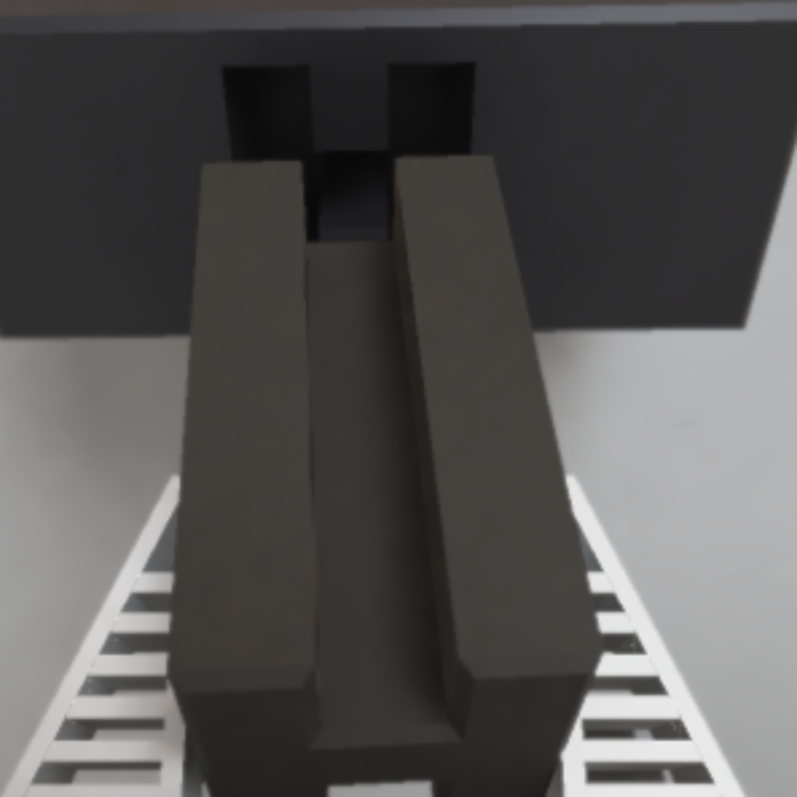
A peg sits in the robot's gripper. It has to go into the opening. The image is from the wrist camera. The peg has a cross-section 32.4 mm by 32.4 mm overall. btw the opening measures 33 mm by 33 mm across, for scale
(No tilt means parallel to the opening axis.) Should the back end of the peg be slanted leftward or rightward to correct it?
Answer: It should be slanted leftward.
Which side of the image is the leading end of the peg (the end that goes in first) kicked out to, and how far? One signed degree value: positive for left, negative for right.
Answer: 4°
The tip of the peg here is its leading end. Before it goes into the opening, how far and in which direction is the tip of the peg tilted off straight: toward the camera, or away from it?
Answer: 11° toward the camera
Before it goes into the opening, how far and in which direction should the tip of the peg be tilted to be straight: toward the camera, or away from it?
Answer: 11° away from the camera
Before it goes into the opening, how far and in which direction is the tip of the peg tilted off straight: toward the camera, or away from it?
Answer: 11° toward the camera
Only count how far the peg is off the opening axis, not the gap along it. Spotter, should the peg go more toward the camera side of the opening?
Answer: Yes
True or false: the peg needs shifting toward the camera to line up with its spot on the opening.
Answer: True
